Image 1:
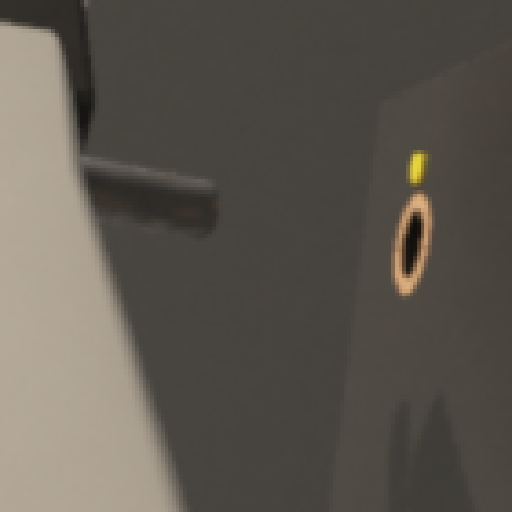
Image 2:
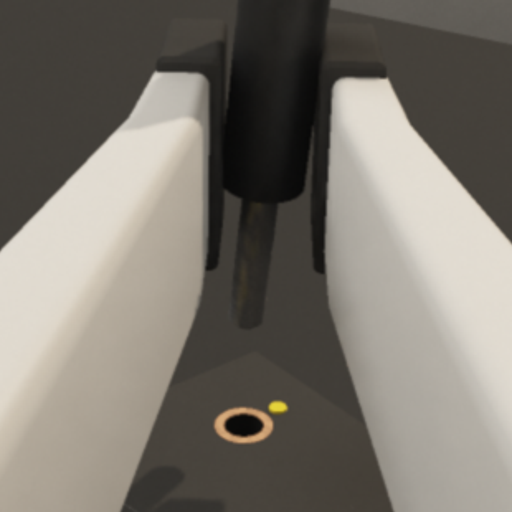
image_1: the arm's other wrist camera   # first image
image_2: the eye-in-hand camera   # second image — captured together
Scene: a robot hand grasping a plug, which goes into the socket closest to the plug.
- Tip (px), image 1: (212, 212)
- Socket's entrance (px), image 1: (412, 244)
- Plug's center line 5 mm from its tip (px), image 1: (141, 198)
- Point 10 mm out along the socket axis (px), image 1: (268, 220)
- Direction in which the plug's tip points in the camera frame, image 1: [0.96, 0.18, 0.19]
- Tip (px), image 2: (245, 322)
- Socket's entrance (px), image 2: (243, 425)
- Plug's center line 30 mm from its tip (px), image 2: (274, 79)
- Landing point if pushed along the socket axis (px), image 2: (243, 425)
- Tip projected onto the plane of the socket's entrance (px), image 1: (412, 245)

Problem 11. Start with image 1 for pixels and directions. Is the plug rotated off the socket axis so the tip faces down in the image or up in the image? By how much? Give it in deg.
Down, 1°

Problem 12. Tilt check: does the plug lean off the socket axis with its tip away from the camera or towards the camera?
Away
